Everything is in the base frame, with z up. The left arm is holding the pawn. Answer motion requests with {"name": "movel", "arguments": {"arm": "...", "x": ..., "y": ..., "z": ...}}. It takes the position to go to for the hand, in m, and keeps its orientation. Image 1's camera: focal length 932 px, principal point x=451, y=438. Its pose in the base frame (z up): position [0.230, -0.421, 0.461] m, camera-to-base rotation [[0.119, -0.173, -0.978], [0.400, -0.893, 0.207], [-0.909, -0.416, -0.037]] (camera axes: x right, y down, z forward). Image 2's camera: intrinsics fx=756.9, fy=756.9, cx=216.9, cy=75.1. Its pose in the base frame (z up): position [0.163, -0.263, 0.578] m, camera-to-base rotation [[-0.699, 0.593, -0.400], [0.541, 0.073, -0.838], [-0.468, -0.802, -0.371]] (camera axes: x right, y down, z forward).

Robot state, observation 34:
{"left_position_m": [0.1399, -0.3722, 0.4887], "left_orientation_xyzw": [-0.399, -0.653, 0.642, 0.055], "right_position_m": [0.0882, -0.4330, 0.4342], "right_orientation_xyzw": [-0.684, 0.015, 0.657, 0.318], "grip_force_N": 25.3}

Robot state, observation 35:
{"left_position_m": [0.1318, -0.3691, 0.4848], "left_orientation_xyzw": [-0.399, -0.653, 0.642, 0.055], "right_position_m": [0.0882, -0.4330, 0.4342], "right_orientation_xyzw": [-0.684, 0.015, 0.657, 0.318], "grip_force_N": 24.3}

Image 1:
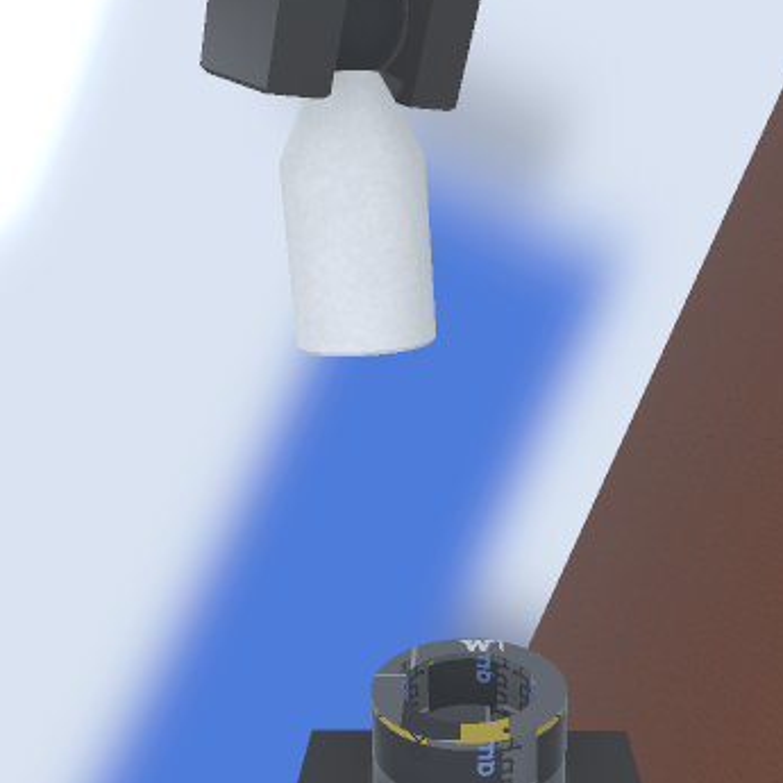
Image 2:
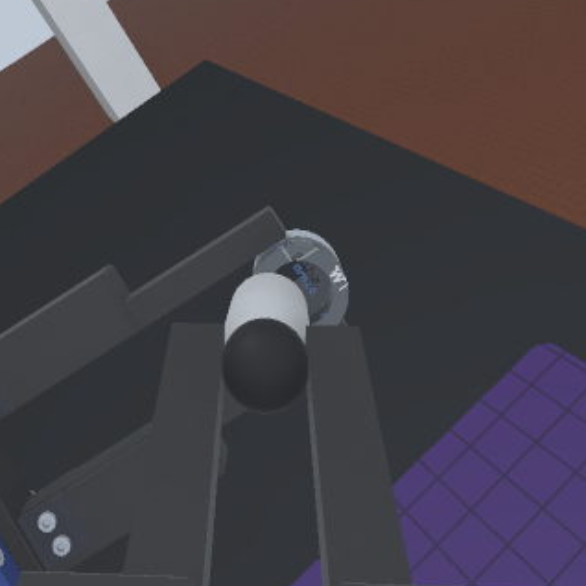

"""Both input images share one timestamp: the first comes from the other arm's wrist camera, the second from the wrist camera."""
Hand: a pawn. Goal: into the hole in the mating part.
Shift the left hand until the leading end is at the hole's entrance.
{"name": "movel", "arguments": {"arm": "left", "x": 0.1104, "y": -0.4014, "z": 0.4539}}

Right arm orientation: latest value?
[-0.684, 0.015, 0.657, 0.318]

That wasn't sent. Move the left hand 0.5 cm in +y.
{"name": "movel", "arguments": {"arm": "left", "x": 0.1318, "y": -0.3641, "z": 0.4848}}
